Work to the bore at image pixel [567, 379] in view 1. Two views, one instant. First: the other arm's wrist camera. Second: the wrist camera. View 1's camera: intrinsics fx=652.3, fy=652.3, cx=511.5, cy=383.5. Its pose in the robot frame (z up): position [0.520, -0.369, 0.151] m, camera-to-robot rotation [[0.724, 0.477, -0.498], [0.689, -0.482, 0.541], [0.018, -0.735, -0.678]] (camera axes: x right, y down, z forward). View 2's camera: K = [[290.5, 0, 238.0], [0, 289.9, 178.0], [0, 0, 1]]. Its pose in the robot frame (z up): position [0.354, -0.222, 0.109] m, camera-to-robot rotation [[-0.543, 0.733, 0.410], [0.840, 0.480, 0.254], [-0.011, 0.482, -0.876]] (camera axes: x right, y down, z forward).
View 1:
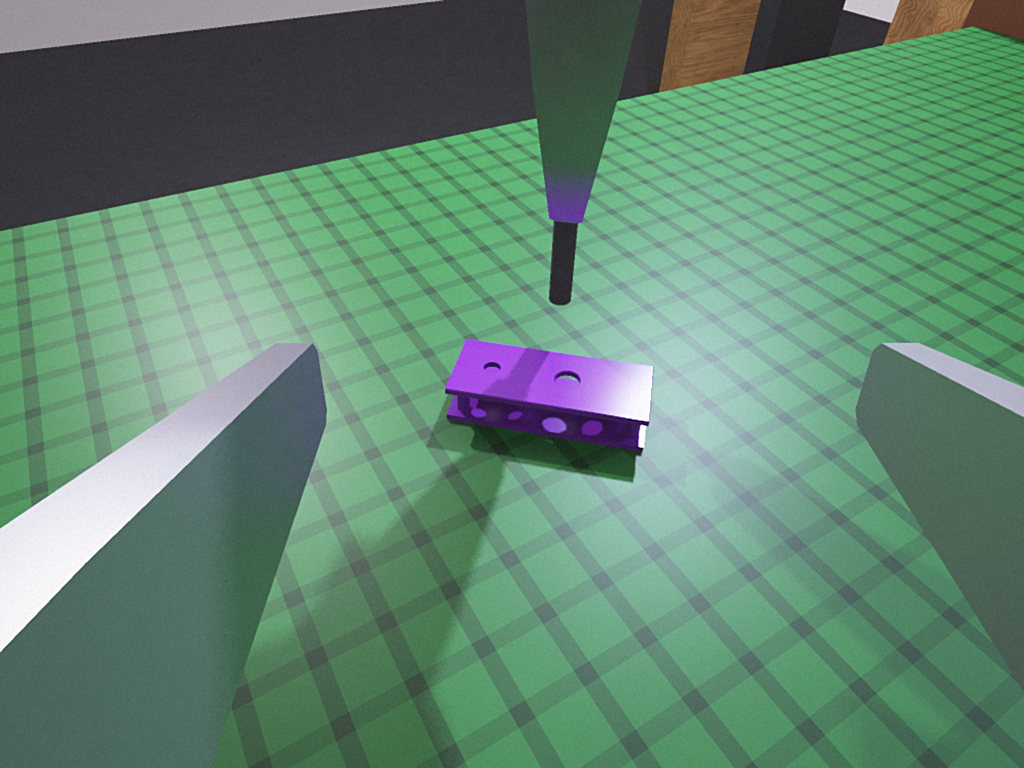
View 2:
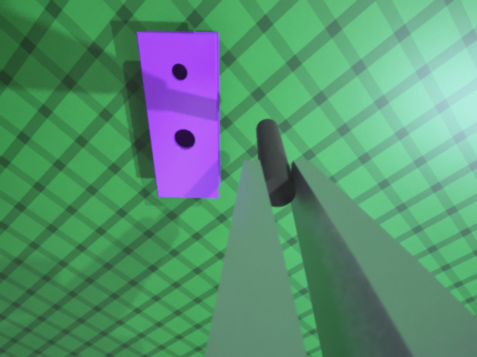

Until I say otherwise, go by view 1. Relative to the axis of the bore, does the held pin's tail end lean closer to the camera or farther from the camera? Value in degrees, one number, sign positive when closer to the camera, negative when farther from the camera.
1
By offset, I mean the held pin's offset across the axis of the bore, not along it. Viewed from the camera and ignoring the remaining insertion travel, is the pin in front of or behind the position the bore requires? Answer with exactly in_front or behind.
behind
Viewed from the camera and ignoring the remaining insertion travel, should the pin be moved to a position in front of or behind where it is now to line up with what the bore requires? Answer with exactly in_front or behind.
in_front
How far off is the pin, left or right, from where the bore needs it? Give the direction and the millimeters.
6.0 mm left
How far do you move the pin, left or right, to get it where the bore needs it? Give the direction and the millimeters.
6.0 mm right
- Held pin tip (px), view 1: [559, 298]
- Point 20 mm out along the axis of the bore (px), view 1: [571, 338]
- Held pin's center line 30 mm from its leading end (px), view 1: [564, 235]
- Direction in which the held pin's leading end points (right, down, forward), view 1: [-0.01, 0.72, 0.69]
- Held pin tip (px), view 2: [267, 129]
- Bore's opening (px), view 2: [184, 139]
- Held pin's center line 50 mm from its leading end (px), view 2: [278, 191]
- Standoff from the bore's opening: 10.5 mm
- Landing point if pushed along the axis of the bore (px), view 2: [265, 121]
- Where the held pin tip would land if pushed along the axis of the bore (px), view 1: [558, 319]
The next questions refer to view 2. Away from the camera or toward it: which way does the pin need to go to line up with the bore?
away
